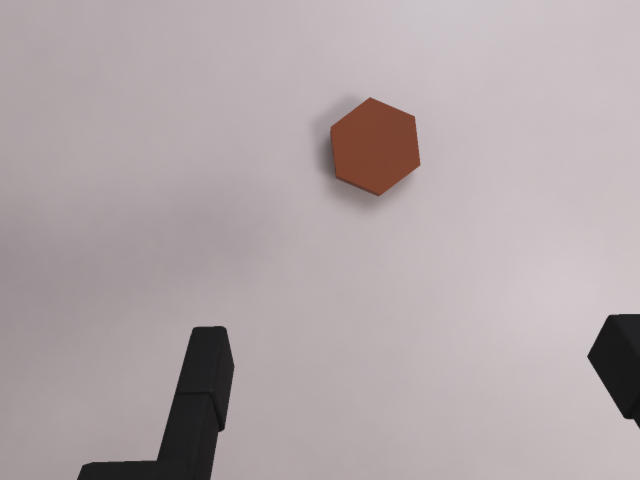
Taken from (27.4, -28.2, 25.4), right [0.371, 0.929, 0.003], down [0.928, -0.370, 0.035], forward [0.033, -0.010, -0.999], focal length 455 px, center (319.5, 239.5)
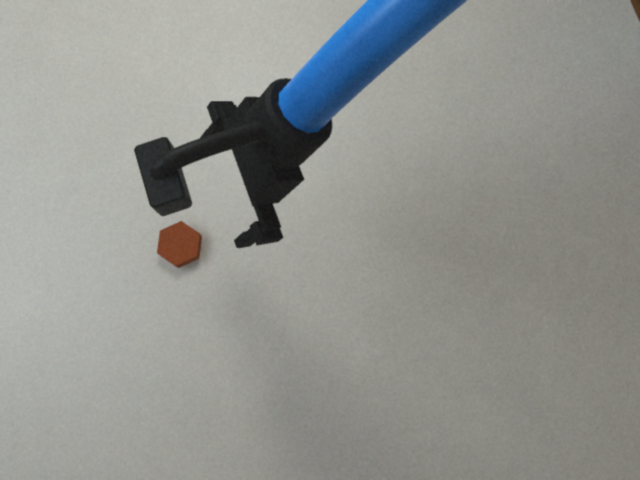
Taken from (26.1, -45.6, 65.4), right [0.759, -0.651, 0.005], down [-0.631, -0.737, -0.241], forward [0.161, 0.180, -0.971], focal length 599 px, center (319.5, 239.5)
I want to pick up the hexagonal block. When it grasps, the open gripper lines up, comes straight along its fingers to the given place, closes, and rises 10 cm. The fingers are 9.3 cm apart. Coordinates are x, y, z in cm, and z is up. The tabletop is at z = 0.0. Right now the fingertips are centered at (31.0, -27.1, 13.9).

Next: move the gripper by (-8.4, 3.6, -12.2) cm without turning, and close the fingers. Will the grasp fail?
Yes

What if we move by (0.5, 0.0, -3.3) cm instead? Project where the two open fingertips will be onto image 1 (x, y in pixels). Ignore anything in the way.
(255, 333) and (539, 324)

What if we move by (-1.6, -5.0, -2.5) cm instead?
(75, 338) and (376, 329)

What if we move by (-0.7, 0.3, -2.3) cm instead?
(246, 301) and (551, 292)

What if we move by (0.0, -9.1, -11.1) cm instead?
(104, 354) and (290, 348)

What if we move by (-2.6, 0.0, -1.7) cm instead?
(208, 247) and (528, 238)
